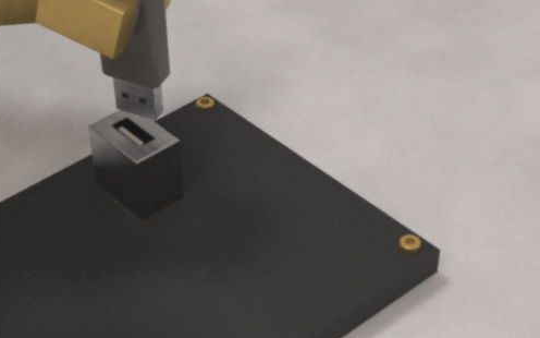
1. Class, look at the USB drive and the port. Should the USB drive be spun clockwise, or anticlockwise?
clockwise
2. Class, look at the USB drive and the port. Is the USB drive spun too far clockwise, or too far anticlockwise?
anticlockwise
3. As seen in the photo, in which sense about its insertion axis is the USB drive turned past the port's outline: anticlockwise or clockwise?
anticlockwise
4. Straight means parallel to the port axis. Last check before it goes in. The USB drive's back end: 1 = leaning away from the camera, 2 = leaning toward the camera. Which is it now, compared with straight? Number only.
2
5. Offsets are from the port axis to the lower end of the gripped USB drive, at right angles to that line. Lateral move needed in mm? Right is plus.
-2.3 mm
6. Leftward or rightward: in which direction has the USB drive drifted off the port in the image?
Rightward
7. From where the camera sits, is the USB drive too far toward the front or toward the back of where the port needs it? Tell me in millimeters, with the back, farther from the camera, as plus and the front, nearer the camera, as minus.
+0.8 mm
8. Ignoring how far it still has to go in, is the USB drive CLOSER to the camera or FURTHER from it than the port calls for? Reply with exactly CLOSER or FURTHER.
FURTHER
